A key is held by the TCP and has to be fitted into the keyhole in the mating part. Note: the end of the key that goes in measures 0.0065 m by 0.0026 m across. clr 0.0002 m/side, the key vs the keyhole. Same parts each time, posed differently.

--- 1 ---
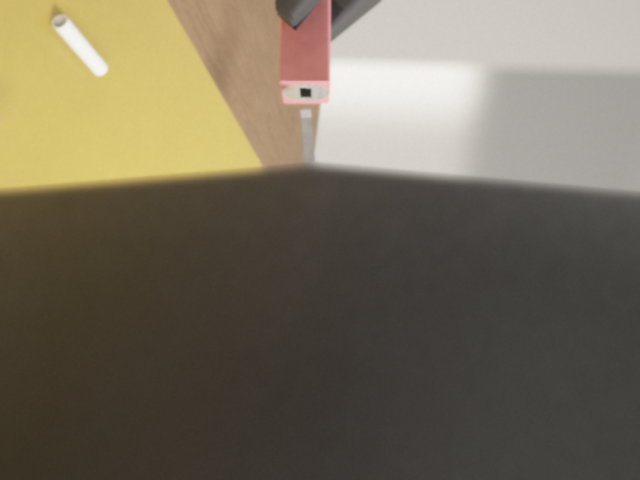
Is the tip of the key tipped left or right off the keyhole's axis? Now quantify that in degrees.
Left, 4.8°
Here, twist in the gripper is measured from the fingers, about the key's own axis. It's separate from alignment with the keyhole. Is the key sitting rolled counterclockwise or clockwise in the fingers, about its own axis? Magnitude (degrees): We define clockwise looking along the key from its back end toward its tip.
Counterclockwise, 0.1°
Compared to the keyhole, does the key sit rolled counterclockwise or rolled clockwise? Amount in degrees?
0.0°
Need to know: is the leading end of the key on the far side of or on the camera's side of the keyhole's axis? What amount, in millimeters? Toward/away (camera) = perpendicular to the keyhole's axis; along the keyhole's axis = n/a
Camera's side, 3.2 mm
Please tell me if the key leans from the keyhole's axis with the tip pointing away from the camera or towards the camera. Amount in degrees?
Away, 2.5°
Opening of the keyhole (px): (305, 92)

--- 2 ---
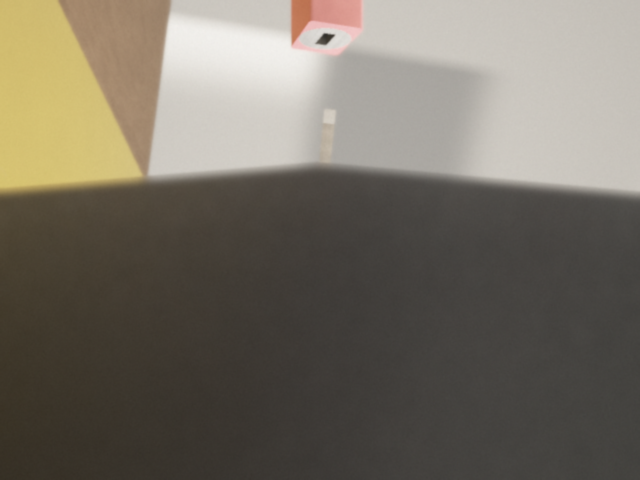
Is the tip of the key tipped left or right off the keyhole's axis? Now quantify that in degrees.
Right, 5.7°
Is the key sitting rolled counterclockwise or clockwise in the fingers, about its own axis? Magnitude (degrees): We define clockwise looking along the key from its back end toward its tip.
Counterclockwise, 0.8°
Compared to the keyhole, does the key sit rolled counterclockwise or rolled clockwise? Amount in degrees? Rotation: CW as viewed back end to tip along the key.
Counterclockwise, 18.5°
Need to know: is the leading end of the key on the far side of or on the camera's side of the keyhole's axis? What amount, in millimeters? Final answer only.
Camera's side, 2.8 mm
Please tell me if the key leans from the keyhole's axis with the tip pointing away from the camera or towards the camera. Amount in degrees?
Towards, 17.1°
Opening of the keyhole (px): (325, 39)

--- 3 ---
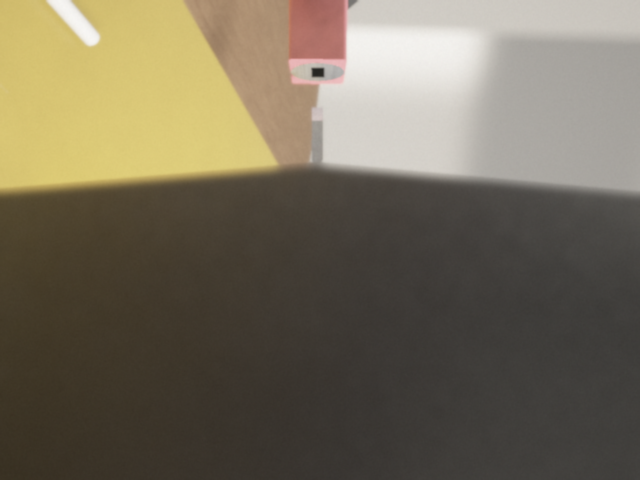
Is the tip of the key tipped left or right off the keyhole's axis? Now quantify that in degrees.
Right, 0.1°
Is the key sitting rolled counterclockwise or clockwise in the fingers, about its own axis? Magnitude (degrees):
0.0°
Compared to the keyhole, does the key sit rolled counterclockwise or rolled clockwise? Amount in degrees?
0.0°
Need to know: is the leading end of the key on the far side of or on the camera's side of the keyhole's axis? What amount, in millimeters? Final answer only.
Far side, 1.9 mm
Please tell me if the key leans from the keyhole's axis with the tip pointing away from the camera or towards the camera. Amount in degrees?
Towards, 13.1°
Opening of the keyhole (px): (317, 72)

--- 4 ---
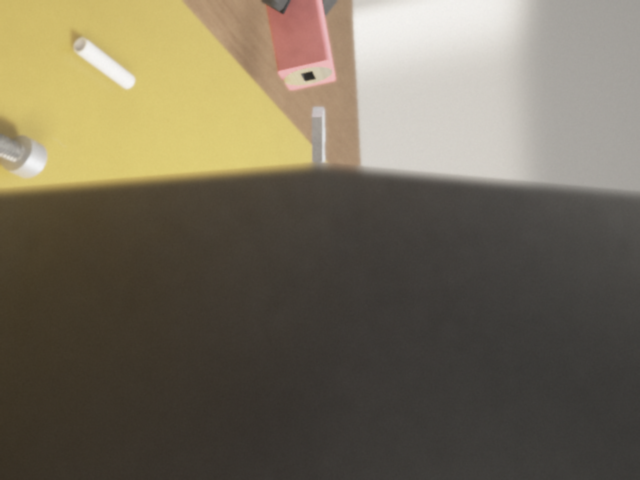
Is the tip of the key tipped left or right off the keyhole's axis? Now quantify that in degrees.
Right, 10.4°
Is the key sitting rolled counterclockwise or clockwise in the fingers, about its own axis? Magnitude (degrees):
Counterclockwise, 6.3°
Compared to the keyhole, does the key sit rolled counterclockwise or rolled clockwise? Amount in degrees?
Clockwise, 1.5°
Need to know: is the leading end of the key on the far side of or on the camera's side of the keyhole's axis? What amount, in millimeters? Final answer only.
Camera's side, 0.7 mm
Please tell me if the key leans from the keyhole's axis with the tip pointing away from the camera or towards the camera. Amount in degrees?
Away, 0.7°
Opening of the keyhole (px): (308, 76)
